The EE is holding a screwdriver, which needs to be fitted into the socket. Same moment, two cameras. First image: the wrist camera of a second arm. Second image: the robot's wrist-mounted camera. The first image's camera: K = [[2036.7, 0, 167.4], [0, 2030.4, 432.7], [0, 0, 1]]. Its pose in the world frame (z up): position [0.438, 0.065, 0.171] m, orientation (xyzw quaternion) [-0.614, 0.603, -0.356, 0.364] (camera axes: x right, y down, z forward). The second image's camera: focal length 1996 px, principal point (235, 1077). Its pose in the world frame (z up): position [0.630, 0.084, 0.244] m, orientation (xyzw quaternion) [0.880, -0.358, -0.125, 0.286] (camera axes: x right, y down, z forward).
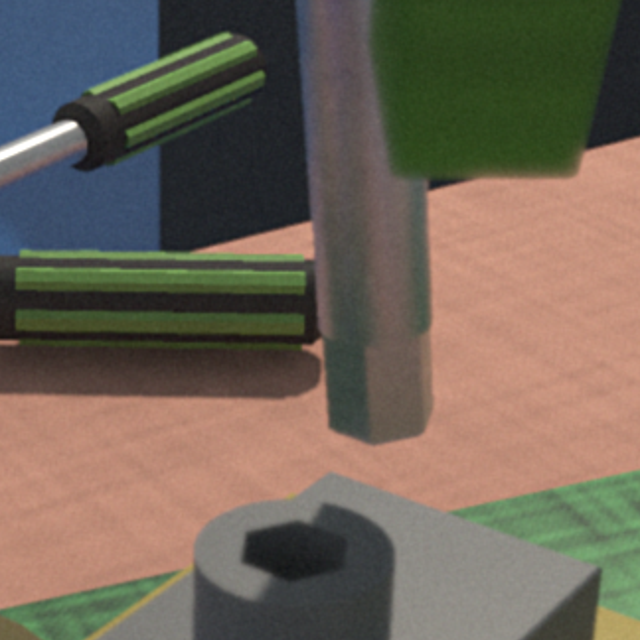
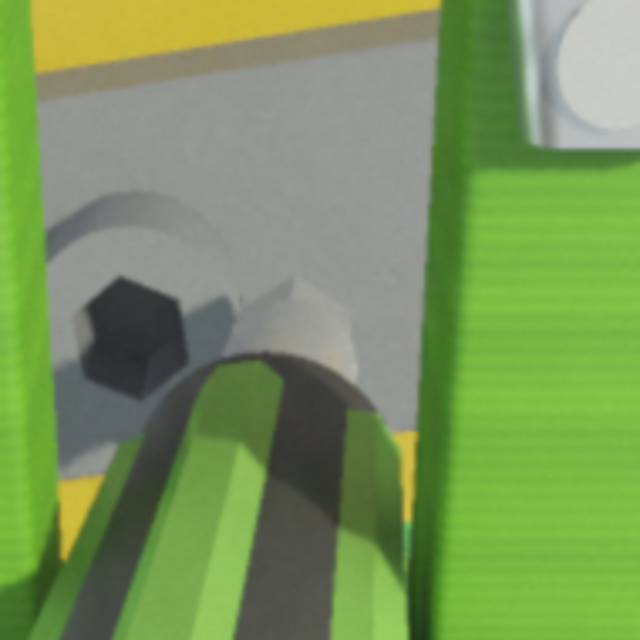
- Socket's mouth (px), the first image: (294, 550)
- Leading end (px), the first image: (381, 423)
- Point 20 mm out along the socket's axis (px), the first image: (301, 343)
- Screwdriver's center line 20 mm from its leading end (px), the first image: (370, 215)
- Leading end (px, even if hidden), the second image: (294, 341)
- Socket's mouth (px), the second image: (131, 339)
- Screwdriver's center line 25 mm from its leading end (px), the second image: (280, 417)
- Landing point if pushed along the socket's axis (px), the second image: (294, 316)
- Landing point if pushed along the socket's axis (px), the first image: (378, 488)
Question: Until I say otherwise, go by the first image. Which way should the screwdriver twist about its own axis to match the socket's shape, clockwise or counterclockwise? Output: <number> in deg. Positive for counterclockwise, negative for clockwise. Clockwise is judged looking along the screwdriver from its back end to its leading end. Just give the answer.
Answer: 8.4
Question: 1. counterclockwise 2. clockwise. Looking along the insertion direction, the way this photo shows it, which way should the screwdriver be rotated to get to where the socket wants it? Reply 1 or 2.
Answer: 1
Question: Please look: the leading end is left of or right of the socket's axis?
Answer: Right
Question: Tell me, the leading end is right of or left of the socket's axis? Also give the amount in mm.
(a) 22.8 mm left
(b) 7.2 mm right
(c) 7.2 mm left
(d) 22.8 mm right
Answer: b
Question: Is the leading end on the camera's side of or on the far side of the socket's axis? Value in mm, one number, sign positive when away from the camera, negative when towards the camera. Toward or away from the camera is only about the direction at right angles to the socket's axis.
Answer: 11.4
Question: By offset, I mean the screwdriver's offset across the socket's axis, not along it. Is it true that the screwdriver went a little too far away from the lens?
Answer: Yes
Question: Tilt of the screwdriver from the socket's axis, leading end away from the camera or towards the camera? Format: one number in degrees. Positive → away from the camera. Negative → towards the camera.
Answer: -1.0
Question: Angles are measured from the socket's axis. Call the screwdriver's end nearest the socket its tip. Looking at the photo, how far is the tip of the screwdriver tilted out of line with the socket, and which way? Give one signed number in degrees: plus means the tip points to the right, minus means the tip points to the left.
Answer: 5.6°
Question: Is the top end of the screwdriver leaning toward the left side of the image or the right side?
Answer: Left side
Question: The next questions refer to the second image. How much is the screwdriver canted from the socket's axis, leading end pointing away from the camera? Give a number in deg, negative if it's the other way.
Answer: 4.6
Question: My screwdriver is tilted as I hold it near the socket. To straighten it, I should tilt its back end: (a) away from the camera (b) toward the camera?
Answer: a
